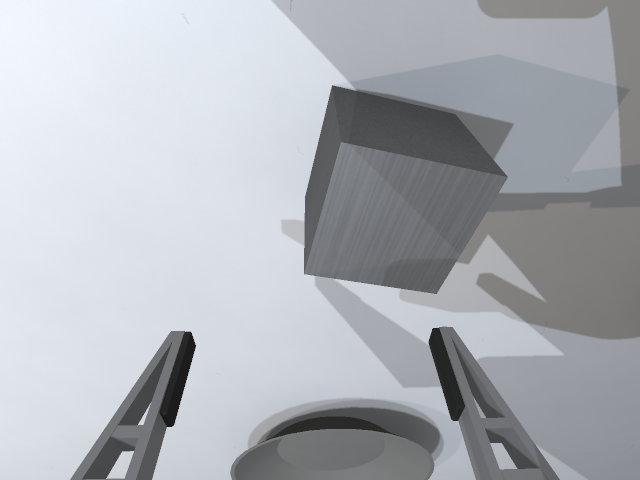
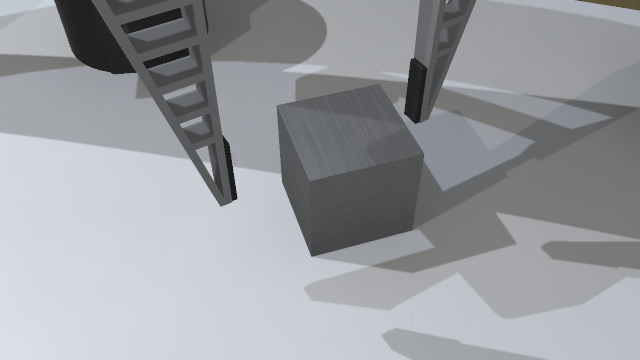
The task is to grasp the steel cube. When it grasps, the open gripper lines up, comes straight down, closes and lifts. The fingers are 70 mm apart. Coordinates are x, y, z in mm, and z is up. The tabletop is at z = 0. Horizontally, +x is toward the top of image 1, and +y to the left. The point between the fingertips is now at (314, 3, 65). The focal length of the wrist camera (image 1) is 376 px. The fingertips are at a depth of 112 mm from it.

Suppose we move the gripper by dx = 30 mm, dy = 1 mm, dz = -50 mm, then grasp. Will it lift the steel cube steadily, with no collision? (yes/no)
no

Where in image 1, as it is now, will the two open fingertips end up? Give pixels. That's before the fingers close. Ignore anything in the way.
(207, 166) and (406, 165)

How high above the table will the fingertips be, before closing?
15 mm

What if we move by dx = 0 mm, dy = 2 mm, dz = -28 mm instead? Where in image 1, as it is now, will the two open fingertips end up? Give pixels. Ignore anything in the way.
(207, 272) and (404, 269)

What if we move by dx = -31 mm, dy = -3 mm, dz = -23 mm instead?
(231, 336) and (407, 334)

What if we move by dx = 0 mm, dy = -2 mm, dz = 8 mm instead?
(195, 360) and (444, 356)

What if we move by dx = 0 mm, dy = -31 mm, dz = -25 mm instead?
(301, 277) and (500, 274)

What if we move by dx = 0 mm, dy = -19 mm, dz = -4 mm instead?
(261, 325) and (488, 322)

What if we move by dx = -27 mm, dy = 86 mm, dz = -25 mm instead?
(2, 330) and (183, 328)

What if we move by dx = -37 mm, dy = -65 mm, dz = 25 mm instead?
(412, 473) and (636, 468)

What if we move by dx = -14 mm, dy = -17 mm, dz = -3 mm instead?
(259, 354) and (472, 350)
